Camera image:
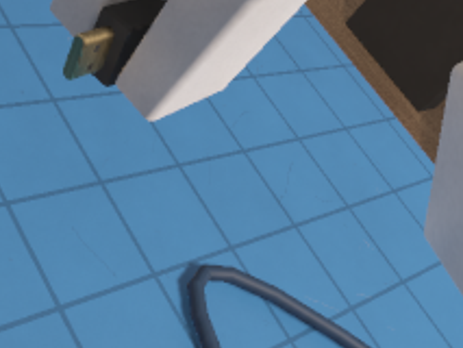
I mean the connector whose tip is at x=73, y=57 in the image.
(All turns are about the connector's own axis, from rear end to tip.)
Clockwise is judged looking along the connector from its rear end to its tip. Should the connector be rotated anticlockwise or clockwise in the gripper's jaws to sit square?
anticlockwise
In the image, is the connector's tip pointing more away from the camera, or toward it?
toward
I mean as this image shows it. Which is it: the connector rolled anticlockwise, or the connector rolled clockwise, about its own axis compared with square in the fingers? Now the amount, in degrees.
anticlockwise, 9°
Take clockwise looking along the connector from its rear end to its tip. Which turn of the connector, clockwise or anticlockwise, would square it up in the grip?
anticlockwise
